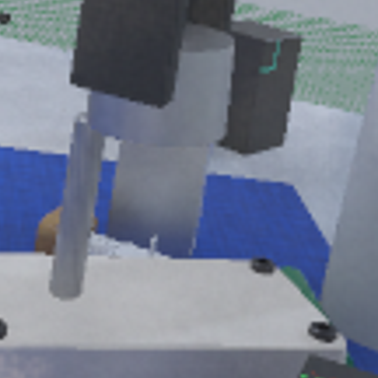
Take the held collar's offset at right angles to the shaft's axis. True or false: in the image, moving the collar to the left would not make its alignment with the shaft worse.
True

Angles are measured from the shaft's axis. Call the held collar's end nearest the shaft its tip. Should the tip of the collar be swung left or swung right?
It should be swung left.

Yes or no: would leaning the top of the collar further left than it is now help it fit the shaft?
no
